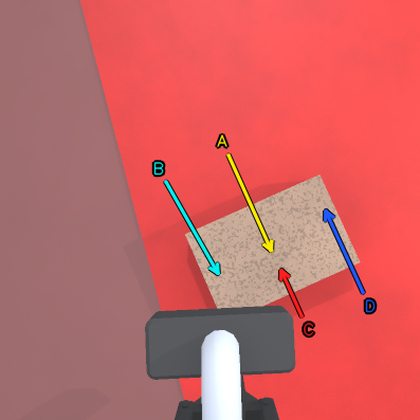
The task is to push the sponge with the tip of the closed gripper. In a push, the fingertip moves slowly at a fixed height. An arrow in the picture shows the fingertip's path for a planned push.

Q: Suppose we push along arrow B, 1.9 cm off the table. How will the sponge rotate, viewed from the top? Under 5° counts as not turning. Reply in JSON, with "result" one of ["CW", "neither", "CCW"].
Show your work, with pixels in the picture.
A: The push goes from (165, 181) to (217, 273).
In the picture, it goes mostly down.
The center of mass is at (270, 248).
The push's line passes left of the center of mass.
Pushing down, left of the center of mass, turns it counterclockwise.
Answer: {"result": "CCW"}
